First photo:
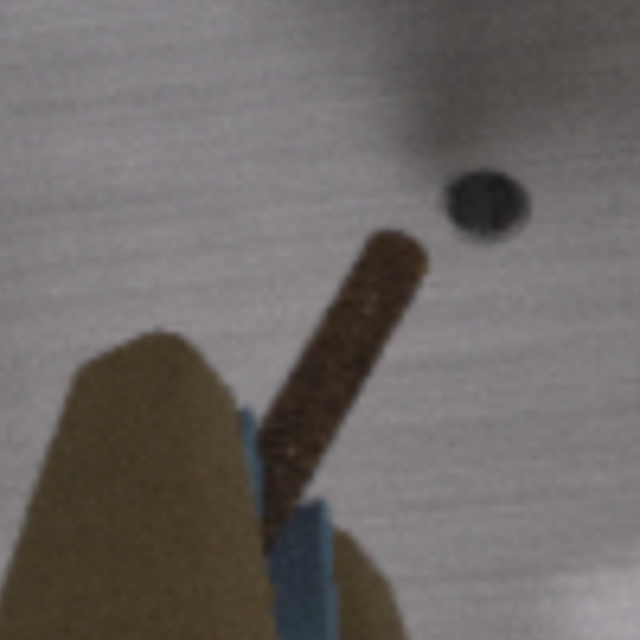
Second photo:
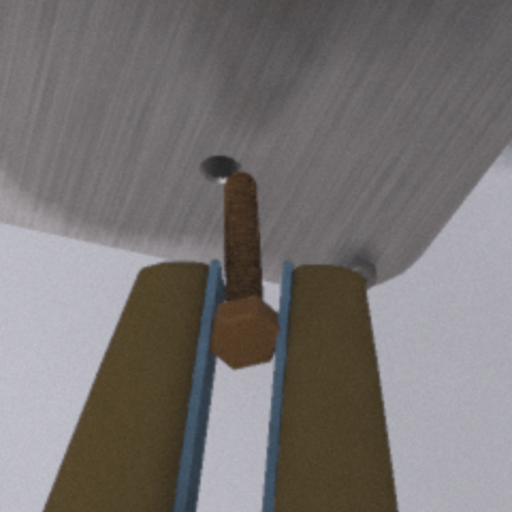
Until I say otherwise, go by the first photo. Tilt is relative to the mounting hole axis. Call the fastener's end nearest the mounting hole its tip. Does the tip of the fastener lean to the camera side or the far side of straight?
It leans to the camera side, by 3°.
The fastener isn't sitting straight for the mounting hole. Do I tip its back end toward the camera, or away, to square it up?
Toward
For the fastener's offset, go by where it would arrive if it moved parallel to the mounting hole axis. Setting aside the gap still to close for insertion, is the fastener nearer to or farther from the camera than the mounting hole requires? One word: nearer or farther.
nearer
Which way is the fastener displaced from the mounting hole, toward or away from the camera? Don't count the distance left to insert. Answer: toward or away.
toward
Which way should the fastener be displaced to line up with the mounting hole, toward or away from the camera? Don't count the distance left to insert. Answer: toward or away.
away
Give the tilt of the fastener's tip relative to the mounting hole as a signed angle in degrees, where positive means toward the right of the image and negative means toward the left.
+20°
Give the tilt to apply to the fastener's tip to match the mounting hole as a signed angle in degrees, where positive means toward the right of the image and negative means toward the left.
-20°
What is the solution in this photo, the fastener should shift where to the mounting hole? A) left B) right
B
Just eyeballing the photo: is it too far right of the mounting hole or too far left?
It's too far left.
